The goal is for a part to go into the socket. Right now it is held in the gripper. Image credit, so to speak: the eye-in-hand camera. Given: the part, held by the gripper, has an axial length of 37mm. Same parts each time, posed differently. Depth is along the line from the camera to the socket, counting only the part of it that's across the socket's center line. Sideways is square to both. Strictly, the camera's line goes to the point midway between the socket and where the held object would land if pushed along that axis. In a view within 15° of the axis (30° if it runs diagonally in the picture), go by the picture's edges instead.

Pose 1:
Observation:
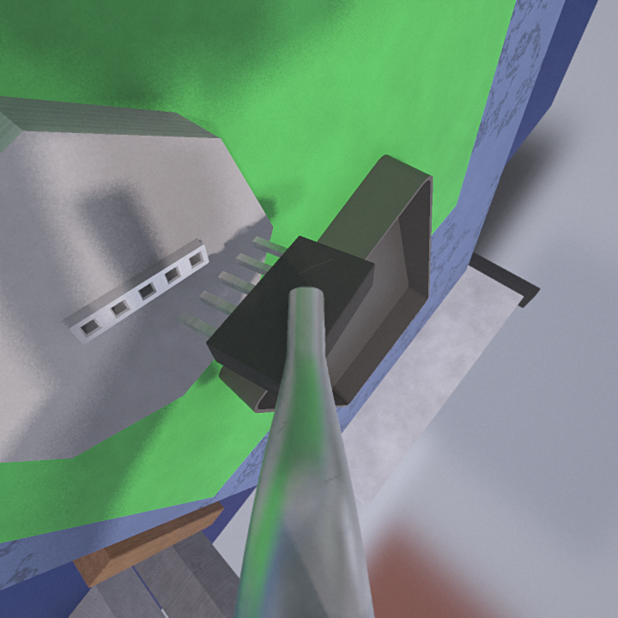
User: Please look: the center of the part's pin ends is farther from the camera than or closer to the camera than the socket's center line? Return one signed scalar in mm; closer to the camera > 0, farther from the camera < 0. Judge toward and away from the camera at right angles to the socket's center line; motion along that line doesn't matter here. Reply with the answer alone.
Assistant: -7
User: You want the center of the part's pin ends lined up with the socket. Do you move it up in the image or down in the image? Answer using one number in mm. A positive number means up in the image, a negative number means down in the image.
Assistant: -16
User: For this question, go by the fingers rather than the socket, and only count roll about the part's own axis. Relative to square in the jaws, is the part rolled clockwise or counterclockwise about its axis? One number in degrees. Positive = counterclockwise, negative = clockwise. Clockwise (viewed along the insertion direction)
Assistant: 0
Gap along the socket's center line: 9 mm

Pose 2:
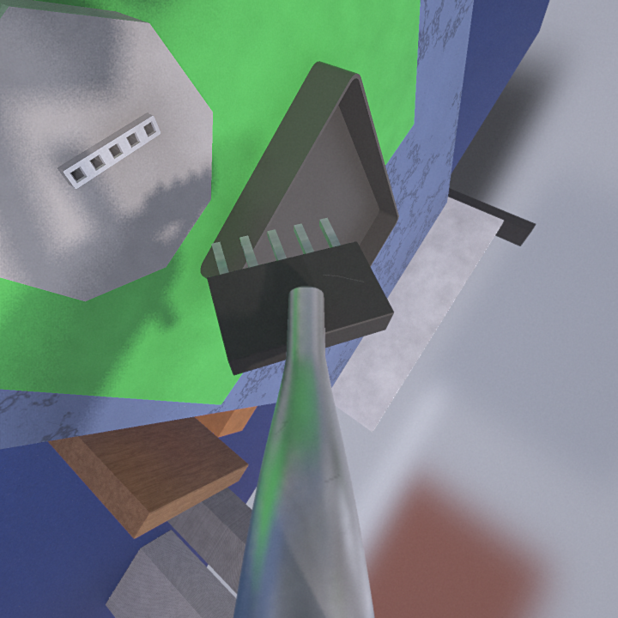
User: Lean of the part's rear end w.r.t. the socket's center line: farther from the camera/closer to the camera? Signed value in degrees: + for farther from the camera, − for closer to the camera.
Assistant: -17
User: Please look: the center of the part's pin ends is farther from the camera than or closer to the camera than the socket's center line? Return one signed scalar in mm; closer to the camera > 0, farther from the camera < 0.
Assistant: 2
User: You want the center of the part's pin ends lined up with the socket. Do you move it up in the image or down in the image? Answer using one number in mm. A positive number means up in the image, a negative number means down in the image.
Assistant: -1
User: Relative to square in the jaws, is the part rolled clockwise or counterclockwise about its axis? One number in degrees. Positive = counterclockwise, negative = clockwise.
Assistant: -1
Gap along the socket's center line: 75 mm
